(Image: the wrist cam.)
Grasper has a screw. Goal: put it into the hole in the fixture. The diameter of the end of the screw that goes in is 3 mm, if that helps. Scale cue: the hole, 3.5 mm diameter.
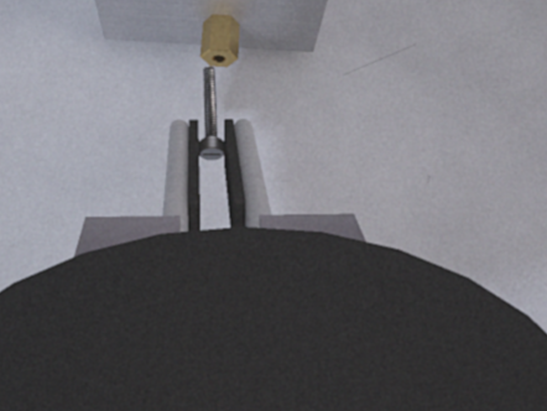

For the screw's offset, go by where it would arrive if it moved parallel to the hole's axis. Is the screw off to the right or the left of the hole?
It's off to the left.
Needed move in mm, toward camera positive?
-2.5 mm
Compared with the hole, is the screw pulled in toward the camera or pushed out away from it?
Pulled in
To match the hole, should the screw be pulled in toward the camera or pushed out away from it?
Pushed out
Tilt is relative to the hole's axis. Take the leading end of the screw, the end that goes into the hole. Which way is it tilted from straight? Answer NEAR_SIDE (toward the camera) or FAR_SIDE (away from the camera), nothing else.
FAR_SIDE
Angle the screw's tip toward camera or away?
toward
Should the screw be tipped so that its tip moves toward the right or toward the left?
Its tip should move toward the right.
